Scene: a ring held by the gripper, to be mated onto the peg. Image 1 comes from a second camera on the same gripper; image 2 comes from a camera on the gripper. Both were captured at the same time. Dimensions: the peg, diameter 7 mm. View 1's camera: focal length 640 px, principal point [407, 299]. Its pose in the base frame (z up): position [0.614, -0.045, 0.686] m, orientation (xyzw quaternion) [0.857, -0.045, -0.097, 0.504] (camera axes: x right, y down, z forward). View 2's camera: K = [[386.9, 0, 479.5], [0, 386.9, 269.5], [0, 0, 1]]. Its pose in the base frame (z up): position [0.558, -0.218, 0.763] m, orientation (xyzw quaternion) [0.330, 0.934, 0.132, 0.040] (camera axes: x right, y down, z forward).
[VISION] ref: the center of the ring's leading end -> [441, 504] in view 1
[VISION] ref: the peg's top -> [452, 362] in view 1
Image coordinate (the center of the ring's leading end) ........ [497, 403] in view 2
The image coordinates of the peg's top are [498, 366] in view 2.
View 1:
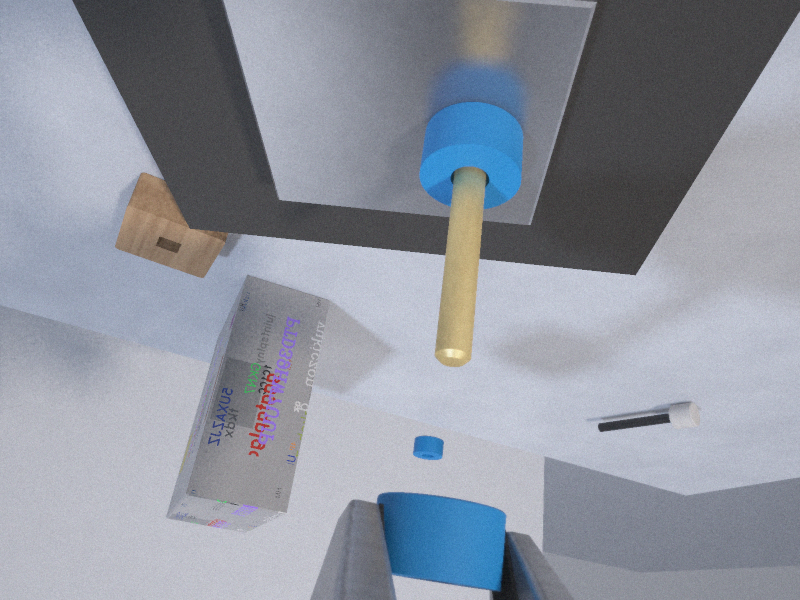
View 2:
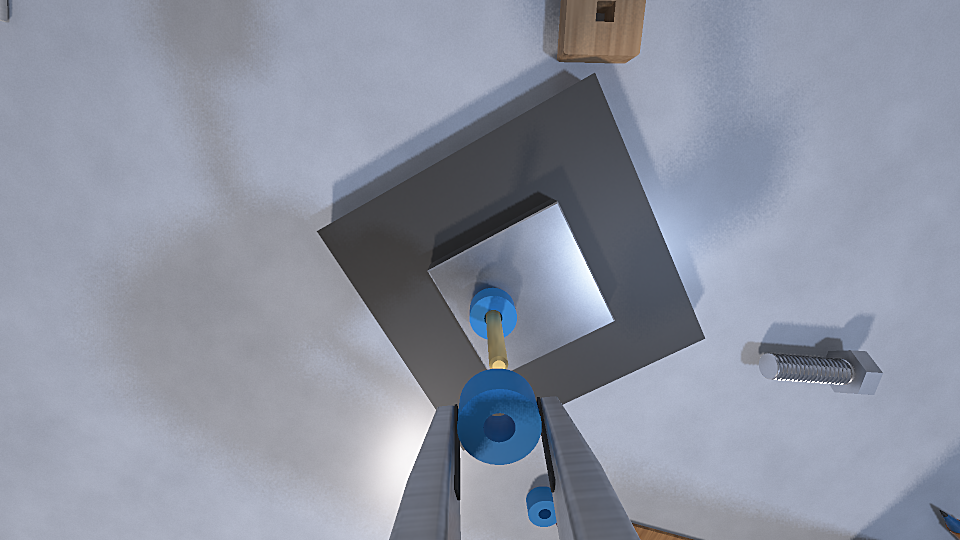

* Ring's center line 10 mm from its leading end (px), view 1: [434, 566]
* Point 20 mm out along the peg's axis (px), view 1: [442, 467]
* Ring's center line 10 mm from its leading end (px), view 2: [499, 422]
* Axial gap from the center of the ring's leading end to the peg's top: 2.6 cm
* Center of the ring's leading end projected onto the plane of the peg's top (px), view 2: [493, 360]
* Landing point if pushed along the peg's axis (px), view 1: [454, 369]

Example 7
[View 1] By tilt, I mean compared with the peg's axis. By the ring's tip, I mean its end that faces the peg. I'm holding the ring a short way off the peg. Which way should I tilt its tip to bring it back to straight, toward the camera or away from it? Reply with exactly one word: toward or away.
away

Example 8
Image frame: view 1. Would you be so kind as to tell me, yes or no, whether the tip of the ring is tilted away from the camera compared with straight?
No

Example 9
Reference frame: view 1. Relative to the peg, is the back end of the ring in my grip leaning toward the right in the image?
No

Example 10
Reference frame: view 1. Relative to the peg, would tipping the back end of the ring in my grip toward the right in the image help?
Yes

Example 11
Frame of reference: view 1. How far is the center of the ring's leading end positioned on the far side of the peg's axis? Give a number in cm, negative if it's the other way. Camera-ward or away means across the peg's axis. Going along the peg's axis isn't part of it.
0.3

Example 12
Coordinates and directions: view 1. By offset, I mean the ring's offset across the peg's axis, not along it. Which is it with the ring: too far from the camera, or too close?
Too far from the camera, 3 mm.
